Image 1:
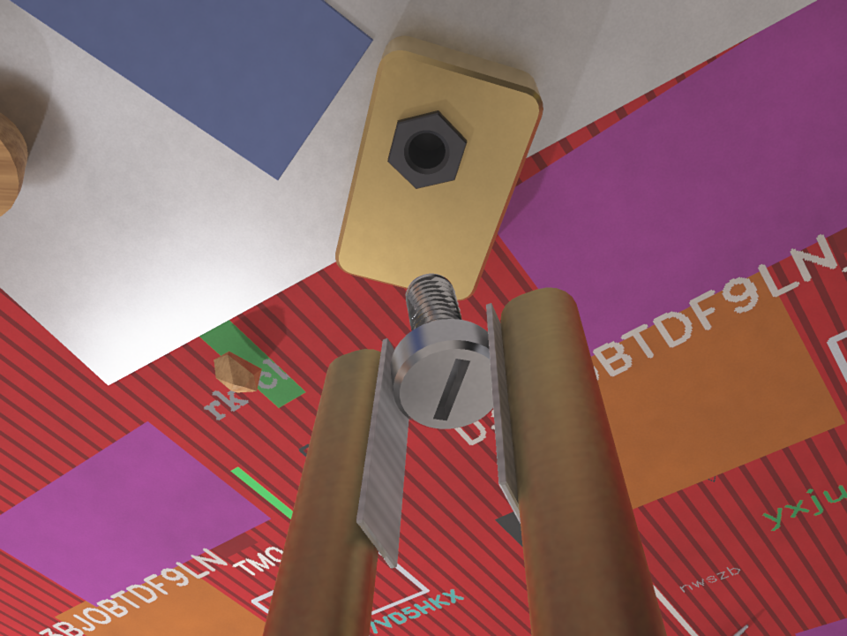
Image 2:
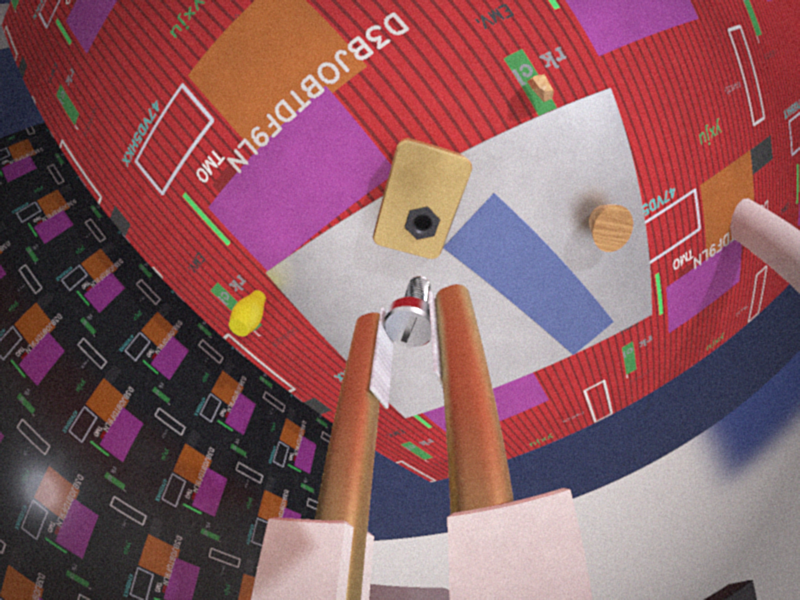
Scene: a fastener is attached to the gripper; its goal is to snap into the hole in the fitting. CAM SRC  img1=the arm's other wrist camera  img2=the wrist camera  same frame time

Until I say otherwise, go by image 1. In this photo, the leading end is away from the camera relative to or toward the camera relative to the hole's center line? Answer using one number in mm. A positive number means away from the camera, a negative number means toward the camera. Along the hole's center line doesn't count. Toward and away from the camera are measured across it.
0

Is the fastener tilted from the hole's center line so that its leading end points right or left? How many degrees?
left, 8.4°

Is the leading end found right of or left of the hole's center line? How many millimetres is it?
right, 3 mm

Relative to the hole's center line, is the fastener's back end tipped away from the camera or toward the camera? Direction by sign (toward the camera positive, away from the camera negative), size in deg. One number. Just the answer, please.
0.7

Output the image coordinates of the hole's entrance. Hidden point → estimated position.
x=426, y=152

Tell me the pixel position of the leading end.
x=429, y=293

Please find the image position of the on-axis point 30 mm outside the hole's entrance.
x=422, y=195

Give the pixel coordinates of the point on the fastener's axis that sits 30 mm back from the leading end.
x=451, y=390

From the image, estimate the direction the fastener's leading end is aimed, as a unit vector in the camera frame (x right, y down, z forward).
[-0.11, -0.56, 0.82]

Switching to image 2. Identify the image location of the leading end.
x=419, y=285

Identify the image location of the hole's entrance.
x=422, y=224

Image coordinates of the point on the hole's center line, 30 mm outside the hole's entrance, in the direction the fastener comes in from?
x=423, y=243

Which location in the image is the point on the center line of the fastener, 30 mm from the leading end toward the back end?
x=408, y=329

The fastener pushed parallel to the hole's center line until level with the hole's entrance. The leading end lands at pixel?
x=417, y=223

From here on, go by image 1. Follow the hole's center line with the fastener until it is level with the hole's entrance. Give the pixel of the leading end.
x=437, y=154

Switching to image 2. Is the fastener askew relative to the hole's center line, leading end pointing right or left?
right

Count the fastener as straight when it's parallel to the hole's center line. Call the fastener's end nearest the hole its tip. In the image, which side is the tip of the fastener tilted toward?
Right

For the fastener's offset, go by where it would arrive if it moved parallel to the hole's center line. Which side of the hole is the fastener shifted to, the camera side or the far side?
The camera side, 1 mm.

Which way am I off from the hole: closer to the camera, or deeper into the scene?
Closer to the camera.
